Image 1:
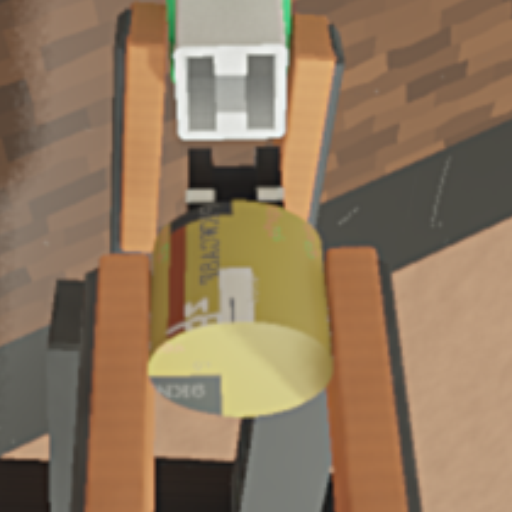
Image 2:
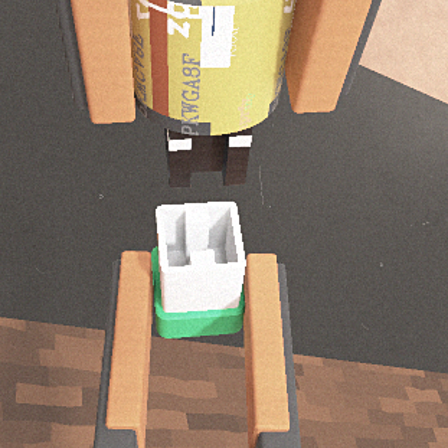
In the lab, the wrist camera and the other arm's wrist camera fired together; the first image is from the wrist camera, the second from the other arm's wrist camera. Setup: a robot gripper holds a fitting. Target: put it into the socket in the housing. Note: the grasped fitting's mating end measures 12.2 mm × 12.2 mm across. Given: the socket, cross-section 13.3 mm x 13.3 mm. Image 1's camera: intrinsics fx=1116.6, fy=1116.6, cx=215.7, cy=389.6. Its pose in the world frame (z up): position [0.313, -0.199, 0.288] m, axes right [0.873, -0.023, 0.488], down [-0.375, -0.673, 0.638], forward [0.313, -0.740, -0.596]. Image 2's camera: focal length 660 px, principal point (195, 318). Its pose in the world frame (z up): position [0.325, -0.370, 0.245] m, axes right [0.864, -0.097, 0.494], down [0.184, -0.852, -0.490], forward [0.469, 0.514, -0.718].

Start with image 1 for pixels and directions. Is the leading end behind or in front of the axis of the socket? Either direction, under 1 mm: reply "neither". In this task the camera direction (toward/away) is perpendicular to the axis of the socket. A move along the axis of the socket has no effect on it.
neither

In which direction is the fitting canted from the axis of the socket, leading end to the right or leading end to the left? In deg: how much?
0°

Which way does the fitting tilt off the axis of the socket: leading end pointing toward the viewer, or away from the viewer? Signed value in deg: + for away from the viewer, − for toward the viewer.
0
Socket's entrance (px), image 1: (231, 94)
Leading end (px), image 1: (234, 181)
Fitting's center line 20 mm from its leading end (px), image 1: (237, 284)
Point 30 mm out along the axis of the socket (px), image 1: (235, 230)
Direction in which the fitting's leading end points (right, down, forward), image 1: [-0.01, -0.77, 0.64]
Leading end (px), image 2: (203, 159)
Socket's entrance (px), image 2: (199, 236)
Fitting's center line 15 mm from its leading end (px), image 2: (207, 88)
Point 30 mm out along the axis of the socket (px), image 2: (206, 119)
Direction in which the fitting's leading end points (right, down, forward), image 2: [-0.02, 0.48, 0.87]
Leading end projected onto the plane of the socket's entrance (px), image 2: (199, 233)
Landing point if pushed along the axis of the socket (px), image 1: (231, 90)
